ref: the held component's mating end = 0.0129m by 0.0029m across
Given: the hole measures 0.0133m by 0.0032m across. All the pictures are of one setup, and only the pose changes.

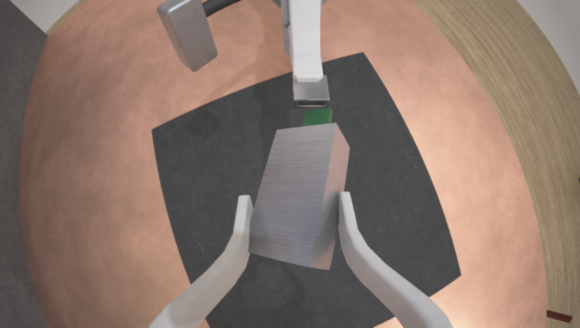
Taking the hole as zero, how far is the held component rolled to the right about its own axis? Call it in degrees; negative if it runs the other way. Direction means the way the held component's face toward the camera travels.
-28.3
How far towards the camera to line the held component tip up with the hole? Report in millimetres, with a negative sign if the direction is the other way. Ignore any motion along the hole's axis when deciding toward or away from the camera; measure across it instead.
2.6
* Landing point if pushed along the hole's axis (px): [318, 106]
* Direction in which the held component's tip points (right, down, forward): [0.22, -0.89, 0.40]

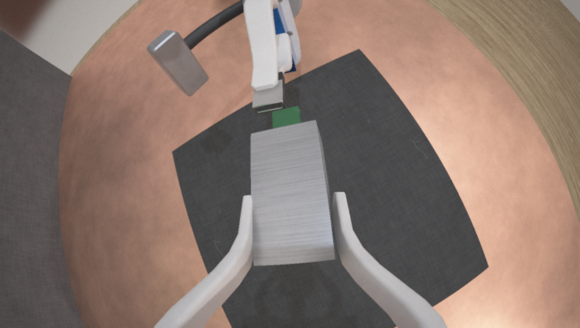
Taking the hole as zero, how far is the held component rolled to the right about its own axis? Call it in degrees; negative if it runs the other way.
-1.2
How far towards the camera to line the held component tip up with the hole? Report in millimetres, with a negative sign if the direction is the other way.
-7.3
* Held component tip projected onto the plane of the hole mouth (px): [285, 98]
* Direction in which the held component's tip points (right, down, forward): [-0.08, -0.90, 0.42]

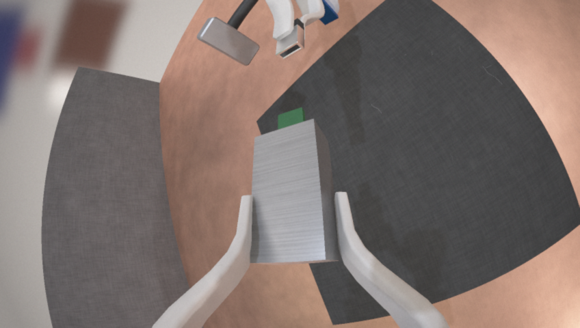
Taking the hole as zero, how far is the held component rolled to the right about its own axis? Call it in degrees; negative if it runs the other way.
15.8
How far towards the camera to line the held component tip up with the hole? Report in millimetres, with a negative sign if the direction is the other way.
2.3
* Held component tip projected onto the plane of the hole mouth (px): [293, 54]
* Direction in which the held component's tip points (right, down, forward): [-0.03, -0.89, 0.46]

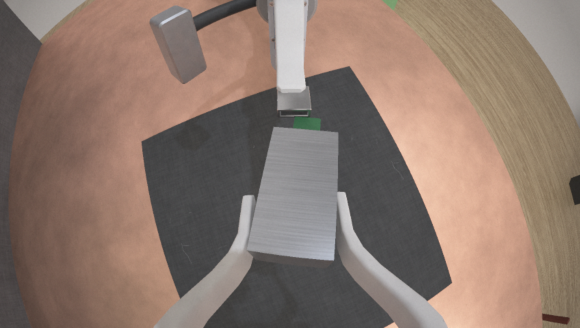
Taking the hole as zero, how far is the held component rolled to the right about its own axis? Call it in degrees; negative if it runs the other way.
-2.3
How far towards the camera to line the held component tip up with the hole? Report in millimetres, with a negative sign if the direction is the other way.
3.7
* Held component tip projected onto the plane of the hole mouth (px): [307, 117]
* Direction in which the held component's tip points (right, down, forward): [0.13, -0.83, 0.55]

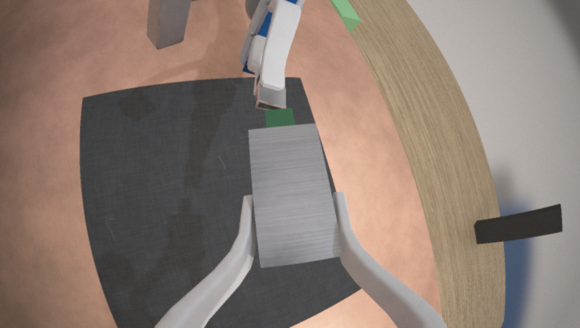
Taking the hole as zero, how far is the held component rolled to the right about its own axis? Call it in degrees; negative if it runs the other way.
-23.9
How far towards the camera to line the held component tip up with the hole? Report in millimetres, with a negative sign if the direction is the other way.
-11.9
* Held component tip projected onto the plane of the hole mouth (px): [278, 92]
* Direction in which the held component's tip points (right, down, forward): [-0.14, -0.90, 0.41]

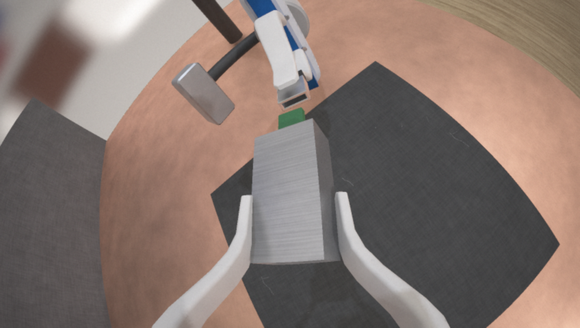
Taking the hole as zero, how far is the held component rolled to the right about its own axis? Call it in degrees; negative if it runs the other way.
-1.4
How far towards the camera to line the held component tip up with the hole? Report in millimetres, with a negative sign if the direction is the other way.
-0.3
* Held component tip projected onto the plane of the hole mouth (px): [289, 101]
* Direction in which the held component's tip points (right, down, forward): [-0.03, -0.89, 0.46]

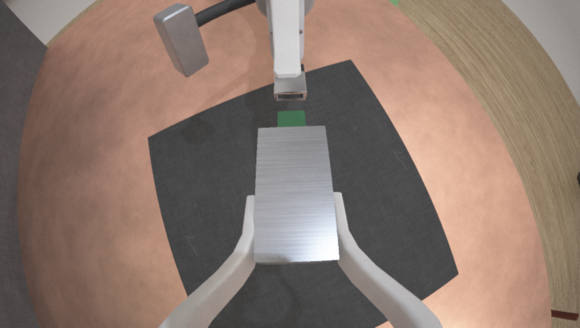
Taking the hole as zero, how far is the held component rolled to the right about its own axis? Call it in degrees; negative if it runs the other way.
0.0
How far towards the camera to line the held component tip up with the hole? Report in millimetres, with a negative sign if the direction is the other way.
0.0
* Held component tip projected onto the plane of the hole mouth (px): [290, 96]
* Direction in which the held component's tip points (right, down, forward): [-0.03, -0.89, 0.46]

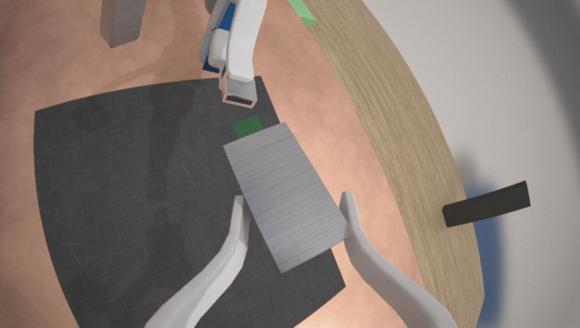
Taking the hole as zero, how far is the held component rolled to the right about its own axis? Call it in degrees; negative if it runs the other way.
-29.4
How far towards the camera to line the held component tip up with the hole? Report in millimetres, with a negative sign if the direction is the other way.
5.4
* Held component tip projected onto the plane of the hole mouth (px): [243, 108]
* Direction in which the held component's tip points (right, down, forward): [-0.45, -0.79, 0.41]
